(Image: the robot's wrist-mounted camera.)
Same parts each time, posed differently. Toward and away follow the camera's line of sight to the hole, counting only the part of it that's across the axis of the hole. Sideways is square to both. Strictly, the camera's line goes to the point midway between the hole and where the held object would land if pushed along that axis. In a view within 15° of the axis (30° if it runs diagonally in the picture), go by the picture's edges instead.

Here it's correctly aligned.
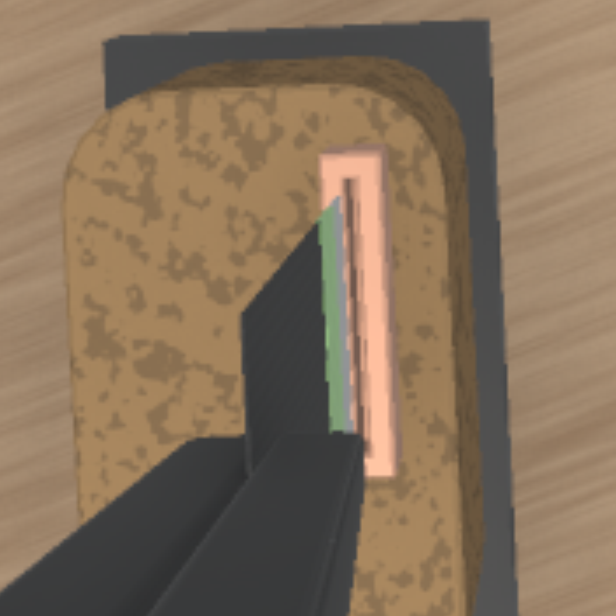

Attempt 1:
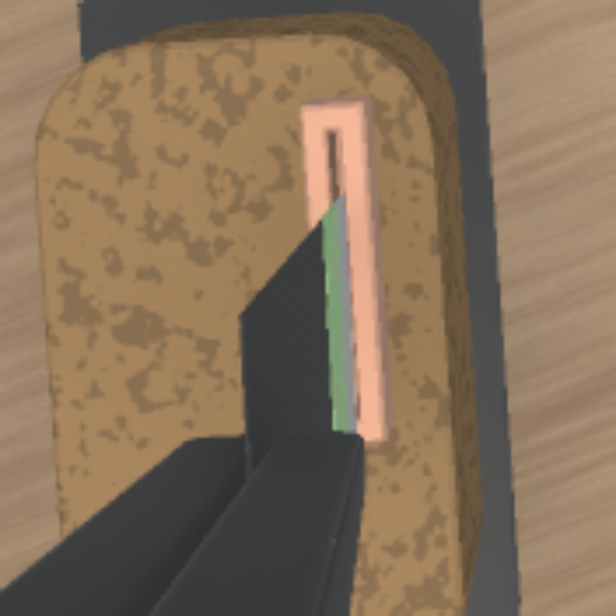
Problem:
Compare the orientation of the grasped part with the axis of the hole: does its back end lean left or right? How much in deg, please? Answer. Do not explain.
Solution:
0 deg

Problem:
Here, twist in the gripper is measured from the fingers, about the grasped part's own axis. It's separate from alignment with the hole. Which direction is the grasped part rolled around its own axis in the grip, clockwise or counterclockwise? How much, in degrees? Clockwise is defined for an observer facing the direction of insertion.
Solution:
0 deg

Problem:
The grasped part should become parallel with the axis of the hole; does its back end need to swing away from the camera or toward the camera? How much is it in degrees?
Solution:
0 deg
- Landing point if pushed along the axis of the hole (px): (349, 336)

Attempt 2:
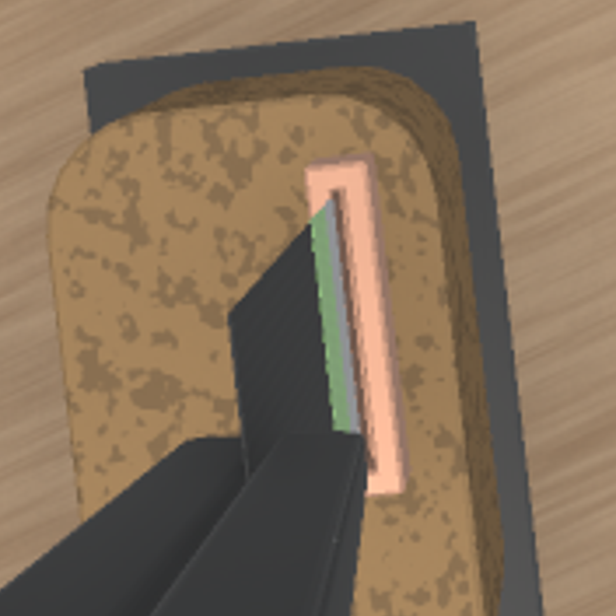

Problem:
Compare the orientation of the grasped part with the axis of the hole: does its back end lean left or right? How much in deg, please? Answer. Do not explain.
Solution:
0 deg

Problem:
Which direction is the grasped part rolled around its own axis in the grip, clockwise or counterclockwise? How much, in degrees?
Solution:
Counterclockwise, 4 deg

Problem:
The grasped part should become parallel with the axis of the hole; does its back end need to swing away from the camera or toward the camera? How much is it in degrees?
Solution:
0 deg
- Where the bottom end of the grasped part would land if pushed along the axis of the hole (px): (351, 331)

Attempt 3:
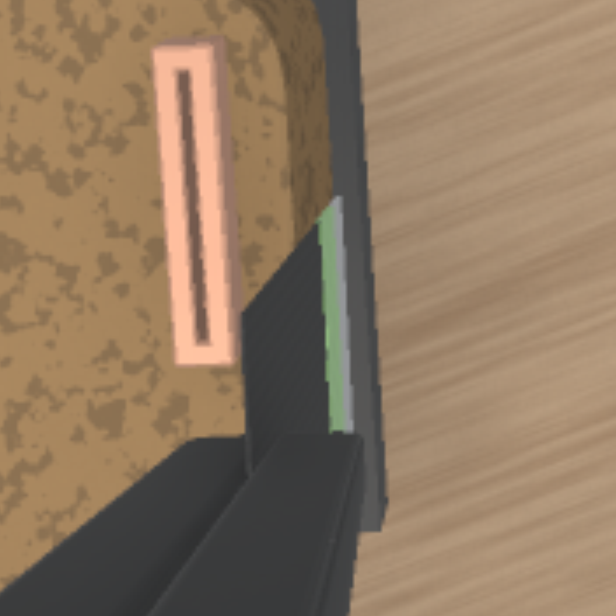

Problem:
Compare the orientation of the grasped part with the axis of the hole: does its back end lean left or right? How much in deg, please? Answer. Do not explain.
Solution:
Left, 3 deg

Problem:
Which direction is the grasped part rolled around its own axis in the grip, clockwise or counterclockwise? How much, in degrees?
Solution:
0 deg

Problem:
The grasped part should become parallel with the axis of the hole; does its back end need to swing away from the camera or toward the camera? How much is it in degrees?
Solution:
Away, 3 deg
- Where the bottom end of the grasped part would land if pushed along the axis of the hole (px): (356, 311)

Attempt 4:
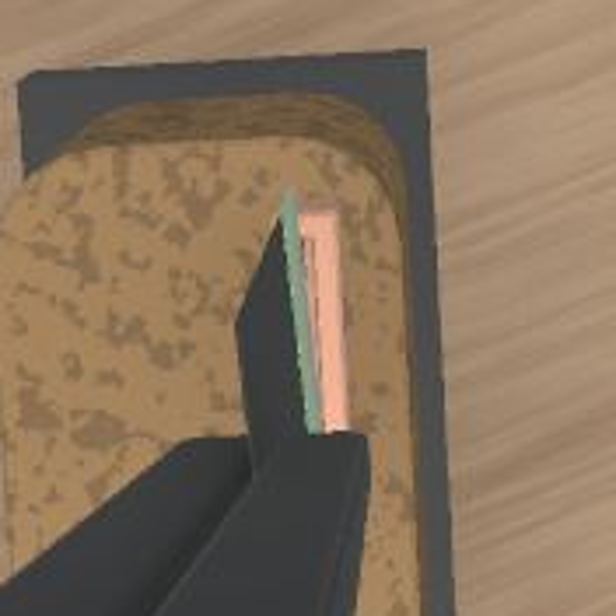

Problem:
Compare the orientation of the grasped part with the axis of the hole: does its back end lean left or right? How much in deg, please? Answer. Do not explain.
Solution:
0 deg

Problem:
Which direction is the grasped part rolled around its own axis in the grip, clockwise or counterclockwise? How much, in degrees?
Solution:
Counterclockwise, 3 deg

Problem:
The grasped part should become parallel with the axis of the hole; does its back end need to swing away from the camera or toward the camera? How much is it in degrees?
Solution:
0 deg
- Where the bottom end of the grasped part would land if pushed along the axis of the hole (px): (308, 325)

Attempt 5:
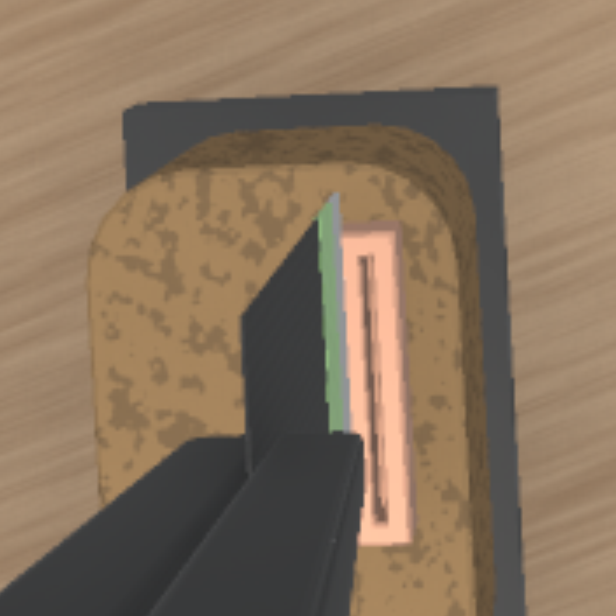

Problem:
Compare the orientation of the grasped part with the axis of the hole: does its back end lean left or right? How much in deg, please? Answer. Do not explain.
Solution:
0 deg

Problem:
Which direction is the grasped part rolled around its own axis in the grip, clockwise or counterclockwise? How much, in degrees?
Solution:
0 deg

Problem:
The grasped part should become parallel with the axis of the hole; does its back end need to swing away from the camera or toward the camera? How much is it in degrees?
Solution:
0 deg
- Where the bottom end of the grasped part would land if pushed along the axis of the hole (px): (363, 298)
